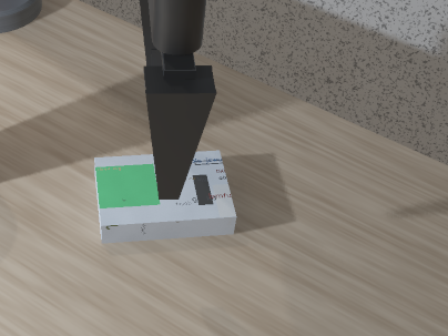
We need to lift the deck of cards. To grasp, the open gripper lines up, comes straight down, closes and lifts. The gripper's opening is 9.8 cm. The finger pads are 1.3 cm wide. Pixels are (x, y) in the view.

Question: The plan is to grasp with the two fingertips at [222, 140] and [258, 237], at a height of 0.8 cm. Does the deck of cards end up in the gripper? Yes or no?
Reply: No
